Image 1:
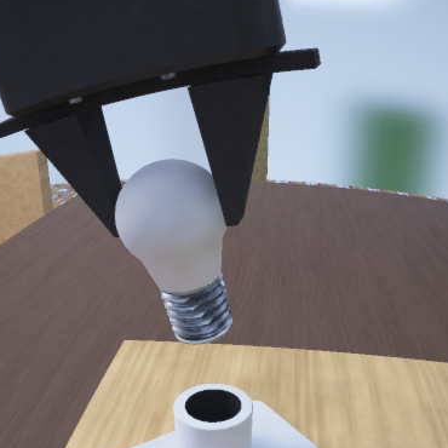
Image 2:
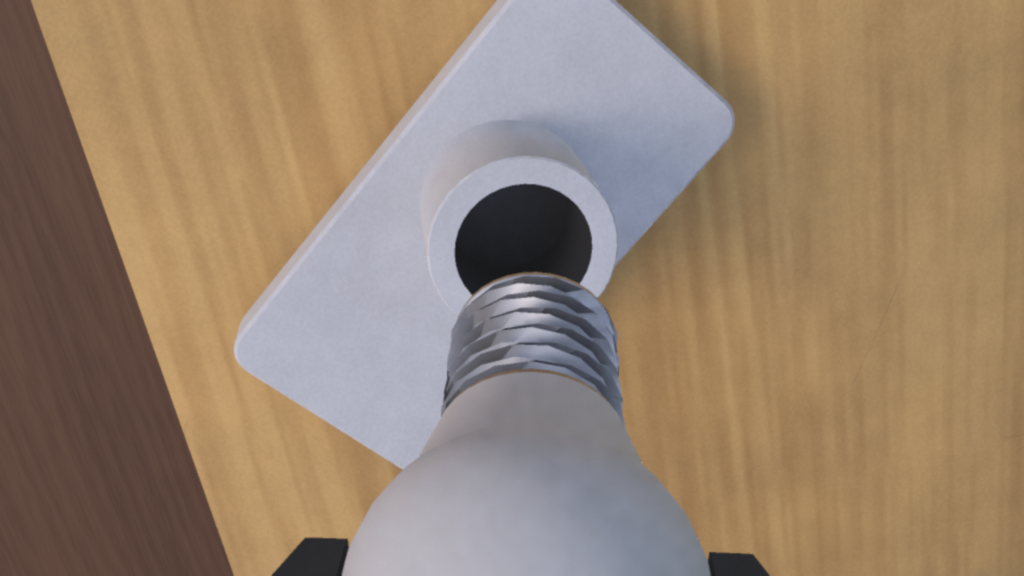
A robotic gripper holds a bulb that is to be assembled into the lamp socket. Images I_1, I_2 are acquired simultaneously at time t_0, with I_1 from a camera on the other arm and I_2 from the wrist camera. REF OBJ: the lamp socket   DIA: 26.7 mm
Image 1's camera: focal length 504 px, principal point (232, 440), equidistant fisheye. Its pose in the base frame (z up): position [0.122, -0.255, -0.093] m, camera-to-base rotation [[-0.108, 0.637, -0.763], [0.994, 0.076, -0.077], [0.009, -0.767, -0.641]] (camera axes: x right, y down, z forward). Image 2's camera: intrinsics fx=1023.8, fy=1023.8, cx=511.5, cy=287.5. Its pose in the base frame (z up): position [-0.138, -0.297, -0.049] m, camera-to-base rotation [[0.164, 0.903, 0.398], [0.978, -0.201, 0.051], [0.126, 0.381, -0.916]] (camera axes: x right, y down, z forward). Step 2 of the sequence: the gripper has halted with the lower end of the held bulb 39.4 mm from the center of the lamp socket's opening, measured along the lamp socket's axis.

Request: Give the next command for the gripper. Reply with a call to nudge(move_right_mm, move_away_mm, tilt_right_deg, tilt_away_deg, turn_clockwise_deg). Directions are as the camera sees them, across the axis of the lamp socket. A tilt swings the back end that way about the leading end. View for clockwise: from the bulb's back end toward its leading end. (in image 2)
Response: nudge(3.5, 1.5, 12, -6, 0)
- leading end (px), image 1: (203, 328)
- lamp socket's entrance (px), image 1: (213, 405)
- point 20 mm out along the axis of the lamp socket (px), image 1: (212, 368)
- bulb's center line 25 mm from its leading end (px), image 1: (189, 277)
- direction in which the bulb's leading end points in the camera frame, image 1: [0.19, 0.67, 0.71]
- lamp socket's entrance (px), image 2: (523, 250)
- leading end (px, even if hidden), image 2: (534, 338)
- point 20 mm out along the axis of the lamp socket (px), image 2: (539, 290)
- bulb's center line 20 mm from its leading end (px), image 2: (531, 420)
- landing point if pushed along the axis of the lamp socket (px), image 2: (504, 250)
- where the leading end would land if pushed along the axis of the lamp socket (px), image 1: (205, 403)
